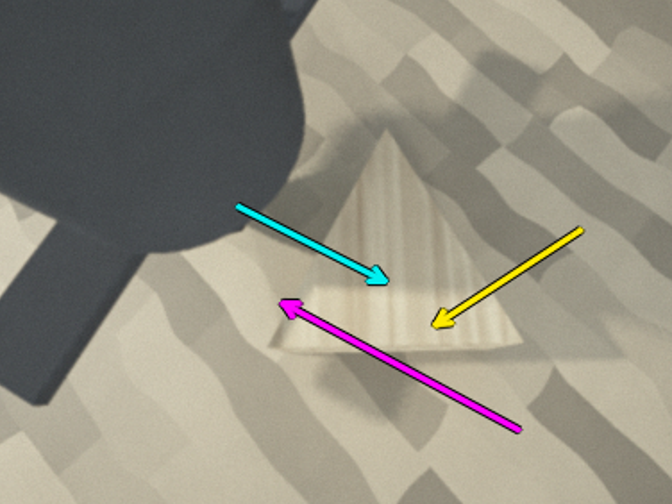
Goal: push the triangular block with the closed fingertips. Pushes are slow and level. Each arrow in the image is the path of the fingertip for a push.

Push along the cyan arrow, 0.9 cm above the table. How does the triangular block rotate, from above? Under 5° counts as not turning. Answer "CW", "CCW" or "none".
none
